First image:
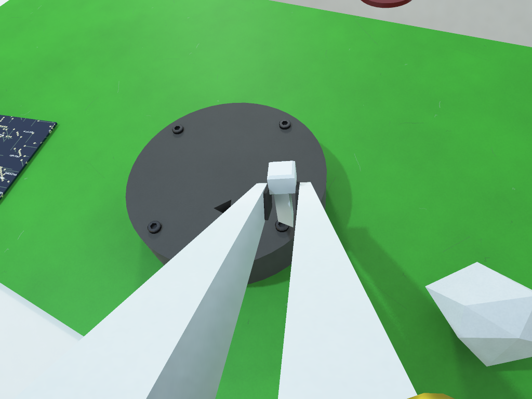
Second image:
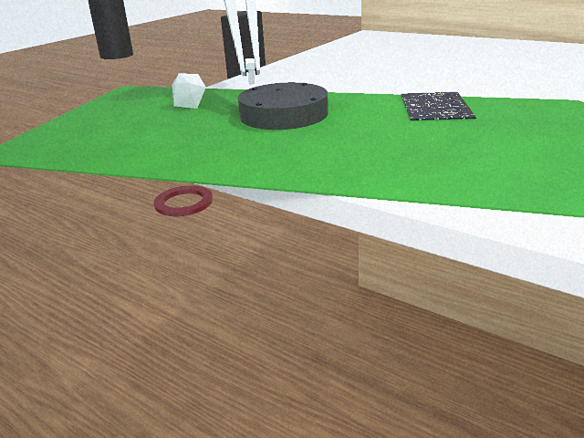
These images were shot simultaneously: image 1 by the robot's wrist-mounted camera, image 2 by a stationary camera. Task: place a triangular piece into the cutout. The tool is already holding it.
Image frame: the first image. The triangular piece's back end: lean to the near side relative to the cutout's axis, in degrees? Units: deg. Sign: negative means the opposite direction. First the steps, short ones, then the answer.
Tip at (288, 221)
20 mm back along its center line: (283, 186)
If it were straight, that would be at (285, 196)
The difference has a component of 10.1 px to the far side
At about 2.12 px/mm, that's 10.1 / 2.12 = 4.8 mm
Its back end leans asin(4.8 / 20) = 14° that way, so its tip points to the near side
Final answer: -14

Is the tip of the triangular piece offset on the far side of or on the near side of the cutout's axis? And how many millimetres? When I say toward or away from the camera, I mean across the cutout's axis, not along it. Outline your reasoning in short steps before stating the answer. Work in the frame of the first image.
The first image: tip at (288, 221), cutout at (224, 208)
The second image: tip at (250, 83), cutout at (278, 89)
Let g be the gap along the axis, d the offset away from the first image's camera, and s the offset to the right in the first image
s ≈ 26.0 mm
In the first image it looks -15.3 mm out along the axis: 0.57 g + 0.82 d - 0.11 s = -15.3
In the second image it looks 8.5 mm out along the axis: 0.96 g - 0.25 d - 0.1 s = 8.5
Solving: g = 6.4 mm, d = -19.7 mm
Final answer: 19.7 mm to the near side

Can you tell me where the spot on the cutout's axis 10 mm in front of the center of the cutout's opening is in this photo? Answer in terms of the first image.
(220, 196)

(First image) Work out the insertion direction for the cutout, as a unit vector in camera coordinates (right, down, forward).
[0.11, 0.55, 0.83]

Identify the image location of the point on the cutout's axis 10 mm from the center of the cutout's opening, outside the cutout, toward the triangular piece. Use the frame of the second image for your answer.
(277, 81)

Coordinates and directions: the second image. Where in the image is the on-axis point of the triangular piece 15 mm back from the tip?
(250, 72)

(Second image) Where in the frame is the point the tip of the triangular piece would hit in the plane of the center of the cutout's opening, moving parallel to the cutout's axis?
(251, 89)

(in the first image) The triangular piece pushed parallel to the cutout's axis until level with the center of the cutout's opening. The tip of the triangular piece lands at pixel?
(289, 229)

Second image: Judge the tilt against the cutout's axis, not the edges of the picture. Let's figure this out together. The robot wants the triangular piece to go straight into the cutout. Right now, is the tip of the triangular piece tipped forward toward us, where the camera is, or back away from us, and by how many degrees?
Back away from us, 14 degrees.

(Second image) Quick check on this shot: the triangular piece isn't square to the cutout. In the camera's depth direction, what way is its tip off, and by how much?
Away from the camera, 14°

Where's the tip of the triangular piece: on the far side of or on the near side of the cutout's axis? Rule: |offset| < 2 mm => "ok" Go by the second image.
Far side
